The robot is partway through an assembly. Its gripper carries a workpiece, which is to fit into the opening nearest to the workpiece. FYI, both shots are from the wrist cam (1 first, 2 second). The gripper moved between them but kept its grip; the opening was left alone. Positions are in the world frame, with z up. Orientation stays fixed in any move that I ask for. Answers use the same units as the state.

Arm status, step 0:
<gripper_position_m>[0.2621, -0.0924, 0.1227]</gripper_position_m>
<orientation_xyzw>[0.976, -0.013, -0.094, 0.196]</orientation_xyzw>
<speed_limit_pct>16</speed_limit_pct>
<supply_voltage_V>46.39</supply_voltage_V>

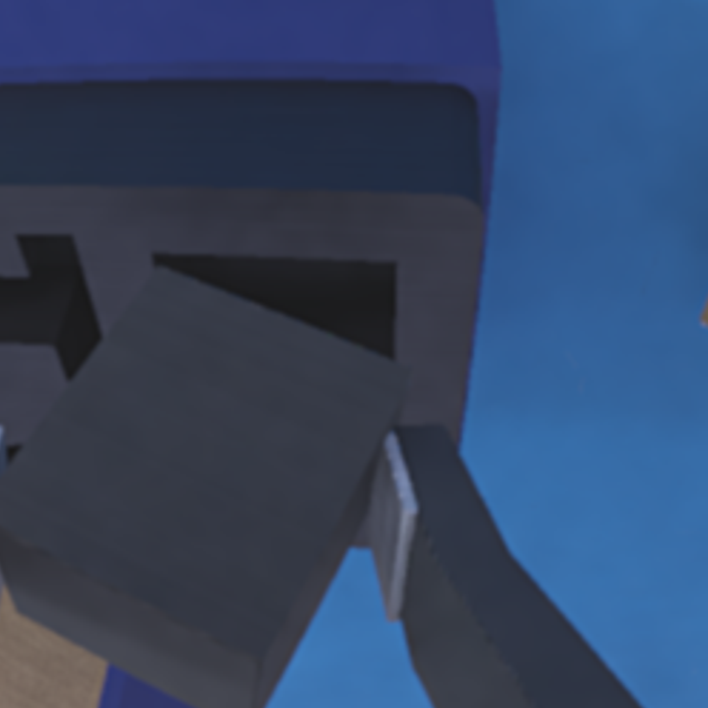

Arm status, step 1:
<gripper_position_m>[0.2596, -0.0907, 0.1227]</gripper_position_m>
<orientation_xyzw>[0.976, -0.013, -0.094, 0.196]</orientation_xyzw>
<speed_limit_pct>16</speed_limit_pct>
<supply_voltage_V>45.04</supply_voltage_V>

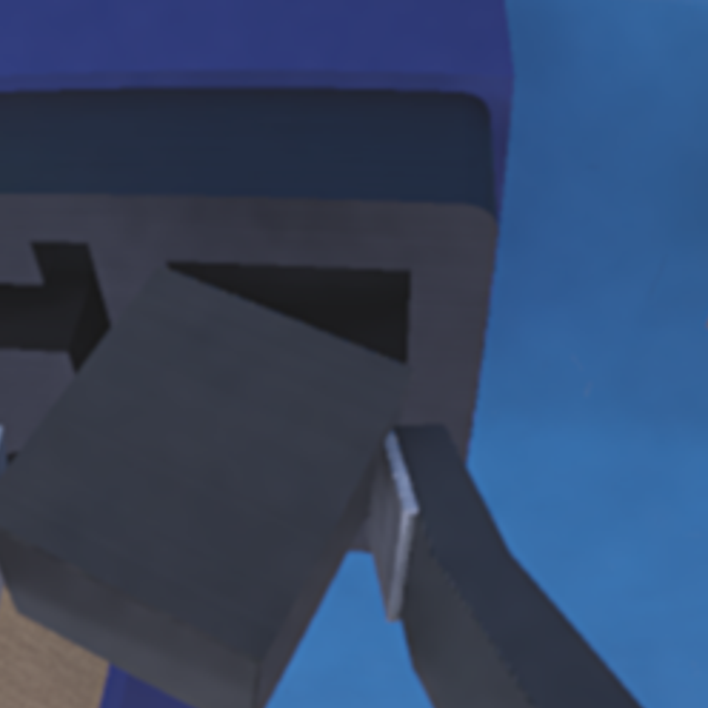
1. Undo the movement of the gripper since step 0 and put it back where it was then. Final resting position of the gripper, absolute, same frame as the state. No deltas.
[0.2621, -0.0924, 0.1227]
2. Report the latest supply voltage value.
45.04 V
